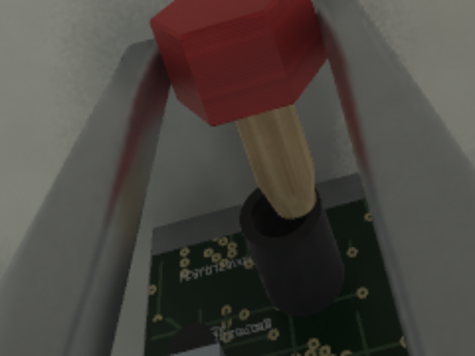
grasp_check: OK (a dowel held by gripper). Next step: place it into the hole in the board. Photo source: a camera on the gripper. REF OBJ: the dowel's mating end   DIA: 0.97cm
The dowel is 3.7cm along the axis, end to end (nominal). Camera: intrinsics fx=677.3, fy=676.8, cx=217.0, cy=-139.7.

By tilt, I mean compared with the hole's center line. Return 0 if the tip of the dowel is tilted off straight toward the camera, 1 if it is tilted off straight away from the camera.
0

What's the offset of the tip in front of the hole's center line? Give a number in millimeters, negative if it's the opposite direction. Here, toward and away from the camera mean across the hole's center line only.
1
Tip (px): [295, 203]
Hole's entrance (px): [280, 210]
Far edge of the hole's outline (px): [272, 188]
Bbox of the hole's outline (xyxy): [251, 186, 309, 237]
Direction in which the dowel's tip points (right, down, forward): [0.32, 0.94, 0.13]
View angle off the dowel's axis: 55°

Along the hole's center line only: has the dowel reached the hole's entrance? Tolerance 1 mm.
Yes
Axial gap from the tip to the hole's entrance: 1 mm
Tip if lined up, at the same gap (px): [278, 207]
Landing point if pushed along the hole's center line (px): [297, 207]
